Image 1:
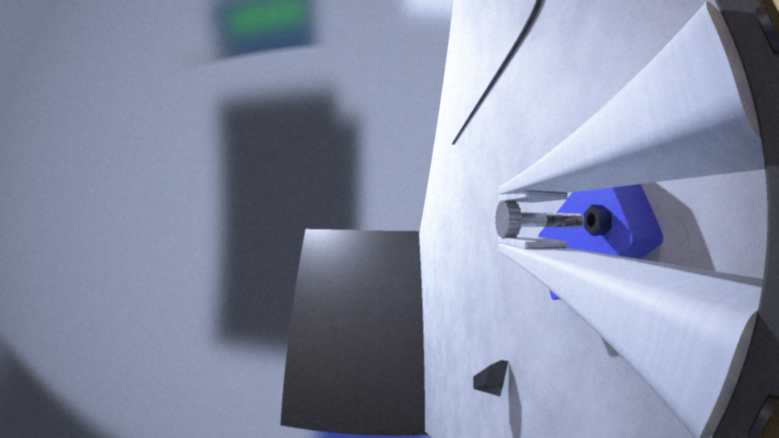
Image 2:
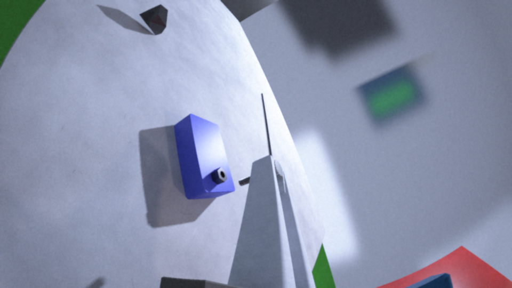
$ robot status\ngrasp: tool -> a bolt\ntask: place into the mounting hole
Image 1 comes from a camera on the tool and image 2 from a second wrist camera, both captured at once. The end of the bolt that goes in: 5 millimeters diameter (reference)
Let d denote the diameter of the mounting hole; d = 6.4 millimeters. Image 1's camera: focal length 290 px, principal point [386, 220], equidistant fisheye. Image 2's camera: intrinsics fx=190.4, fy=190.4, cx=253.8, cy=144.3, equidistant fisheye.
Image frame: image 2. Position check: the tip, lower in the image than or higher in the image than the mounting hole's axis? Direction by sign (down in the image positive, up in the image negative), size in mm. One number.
11.5

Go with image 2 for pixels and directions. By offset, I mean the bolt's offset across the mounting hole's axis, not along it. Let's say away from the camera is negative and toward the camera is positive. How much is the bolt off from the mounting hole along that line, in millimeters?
+12.2 mm

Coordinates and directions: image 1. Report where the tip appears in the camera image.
[580, 220]

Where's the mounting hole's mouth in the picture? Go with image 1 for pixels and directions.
[591, 220]

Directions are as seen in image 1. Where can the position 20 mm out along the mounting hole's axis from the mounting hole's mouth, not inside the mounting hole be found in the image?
[554, 219]

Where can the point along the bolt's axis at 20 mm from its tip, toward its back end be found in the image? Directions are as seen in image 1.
[533, 219]

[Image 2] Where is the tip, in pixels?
[240, 183]

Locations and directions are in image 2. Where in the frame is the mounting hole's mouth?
[222, 174]

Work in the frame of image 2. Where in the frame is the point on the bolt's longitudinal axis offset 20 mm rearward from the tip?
[264, 173]

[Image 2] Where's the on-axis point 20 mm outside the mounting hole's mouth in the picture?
[242, 166]

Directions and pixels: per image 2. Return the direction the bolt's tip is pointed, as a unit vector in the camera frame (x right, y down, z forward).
[-0.84, 0.40, 0.36]

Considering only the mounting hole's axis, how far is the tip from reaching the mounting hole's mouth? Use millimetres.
19.5 mm

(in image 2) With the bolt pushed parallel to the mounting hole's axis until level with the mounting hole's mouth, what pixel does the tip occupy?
[220, 190]

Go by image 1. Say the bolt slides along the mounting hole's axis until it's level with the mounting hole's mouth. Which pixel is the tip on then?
[616, 221]
